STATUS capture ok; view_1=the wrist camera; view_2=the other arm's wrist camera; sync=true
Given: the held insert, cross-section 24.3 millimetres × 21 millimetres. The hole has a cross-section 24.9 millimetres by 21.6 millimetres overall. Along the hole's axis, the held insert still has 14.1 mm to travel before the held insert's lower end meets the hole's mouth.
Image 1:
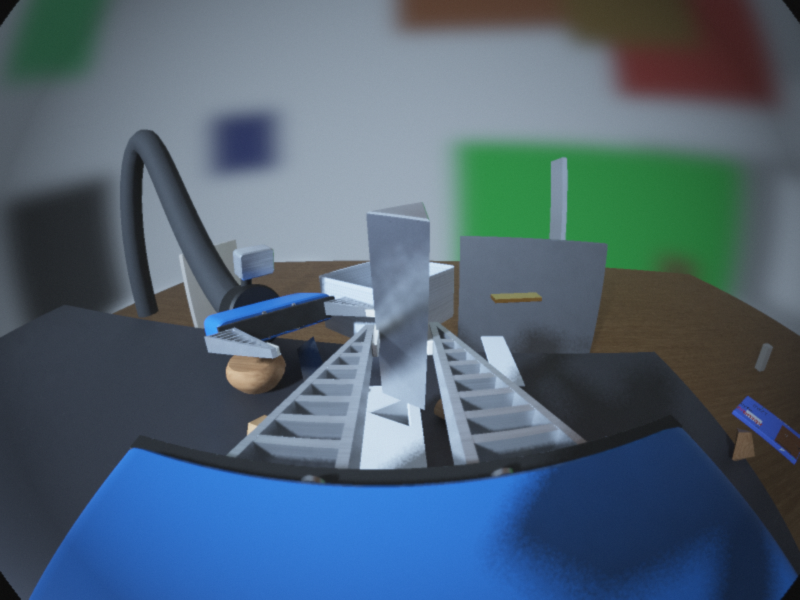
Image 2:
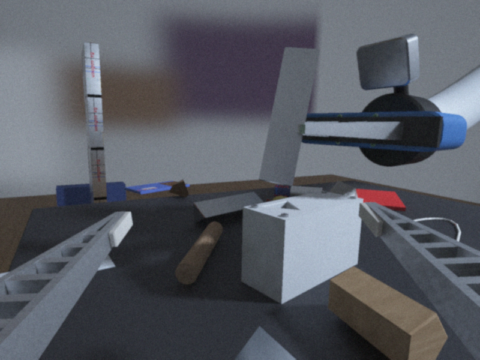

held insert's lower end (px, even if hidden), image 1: (409, 392)
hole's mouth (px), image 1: (395, 411)
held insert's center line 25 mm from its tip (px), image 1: (408, 358)
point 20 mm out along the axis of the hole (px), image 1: (393, 382)
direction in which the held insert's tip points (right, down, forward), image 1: [0.03, 0.84, 0.54]
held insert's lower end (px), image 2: (277, 183)
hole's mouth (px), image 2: (282, 205)
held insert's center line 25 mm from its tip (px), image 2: (284, 149)
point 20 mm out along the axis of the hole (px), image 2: (284, 177)
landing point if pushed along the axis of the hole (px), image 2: (276, 202)
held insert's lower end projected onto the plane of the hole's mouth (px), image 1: (409, 412)

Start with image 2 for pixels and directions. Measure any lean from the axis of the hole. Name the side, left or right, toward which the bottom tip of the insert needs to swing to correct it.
right

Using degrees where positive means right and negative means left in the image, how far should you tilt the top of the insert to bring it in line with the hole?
-9°

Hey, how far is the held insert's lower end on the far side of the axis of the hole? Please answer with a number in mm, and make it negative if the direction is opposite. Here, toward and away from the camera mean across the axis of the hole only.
6.9

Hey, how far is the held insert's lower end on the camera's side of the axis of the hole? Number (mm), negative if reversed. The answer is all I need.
-6.9

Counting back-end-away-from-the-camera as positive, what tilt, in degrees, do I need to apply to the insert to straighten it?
-10 degrees
